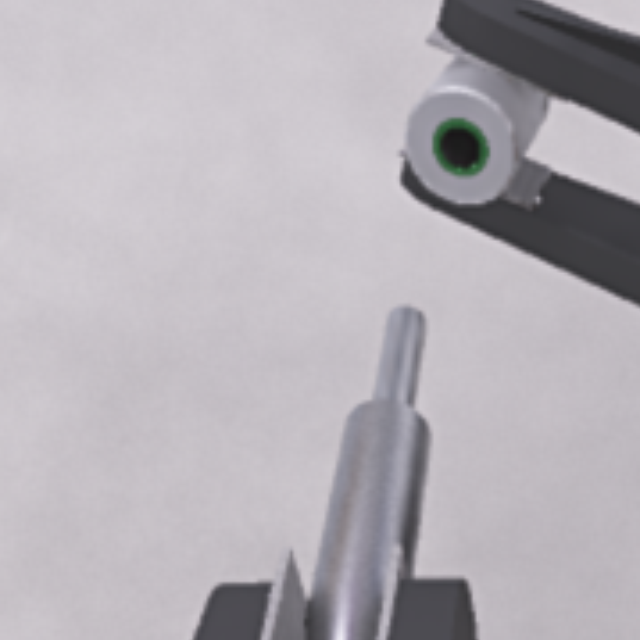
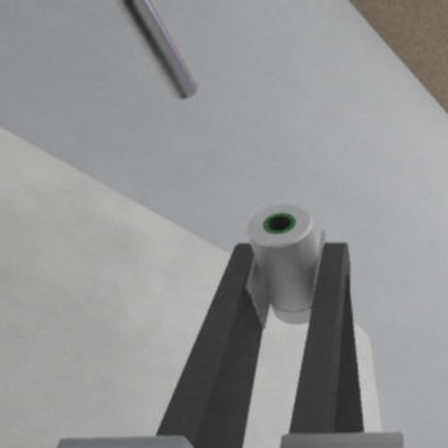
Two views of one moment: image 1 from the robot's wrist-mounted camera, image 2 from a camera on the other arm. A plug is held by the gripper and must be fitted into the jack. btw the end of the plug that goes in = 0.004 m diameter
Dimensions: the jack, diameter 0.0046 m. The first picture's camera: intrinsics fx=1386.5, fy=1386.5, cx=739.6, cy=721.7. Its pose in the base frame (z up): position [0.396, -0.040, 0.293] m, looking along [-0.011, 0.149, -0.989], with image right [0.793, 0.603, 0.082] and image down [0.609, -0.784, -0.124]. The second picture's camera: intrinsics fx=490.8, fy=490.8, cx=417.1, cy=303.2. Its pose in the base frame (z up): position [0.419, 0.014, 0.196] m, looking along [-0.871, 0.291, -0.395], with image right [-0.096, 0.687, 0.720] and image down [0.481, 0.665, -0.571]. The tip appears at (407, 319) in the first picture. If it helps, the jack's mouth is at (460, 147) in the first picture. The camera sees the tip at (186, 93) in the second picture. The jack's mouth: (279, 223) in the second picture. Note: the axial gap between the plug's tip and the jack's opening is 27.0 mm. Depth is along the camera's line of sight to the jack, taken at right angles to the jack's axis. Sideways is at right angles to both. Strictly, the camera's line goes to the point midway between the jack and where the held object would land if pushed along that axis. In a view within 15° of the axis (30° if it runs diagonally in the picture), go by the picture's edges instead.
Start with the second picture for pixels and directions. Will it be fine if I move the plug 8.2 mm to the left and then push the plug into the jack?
No. That move goes the wrong way. Swing the plug's tail end 10 degrees to the right and 7 degrees further from the camera, pivoting on its tip. Move the plug 8.2 mm to the right. Then slide it straight in.
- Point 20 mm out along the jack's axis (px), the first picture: (417, 211)
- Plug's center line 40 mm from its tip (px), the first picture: (359, 607)
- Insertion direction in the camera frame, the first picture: [0.06, -0.63, 0.77]
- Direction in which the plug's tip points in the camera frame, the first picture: [-0.06, -0.76, 0.65]
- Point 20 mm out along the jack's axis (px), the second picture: (254, 128)
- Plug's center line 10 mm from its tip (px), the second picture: (147, 27)
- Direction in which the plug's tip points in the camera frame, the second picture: [0.11, 0.50, 0.86]
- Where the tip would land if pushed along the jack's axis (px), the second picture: (236, 232)
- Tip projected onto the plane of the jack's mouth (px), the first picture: (465, 222)
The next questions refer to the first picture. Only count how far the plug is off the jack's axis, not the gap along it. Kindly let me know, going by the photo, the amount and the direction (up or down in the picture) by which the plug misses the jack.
Down, 8.2 mm
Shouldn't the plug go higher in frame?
Yes
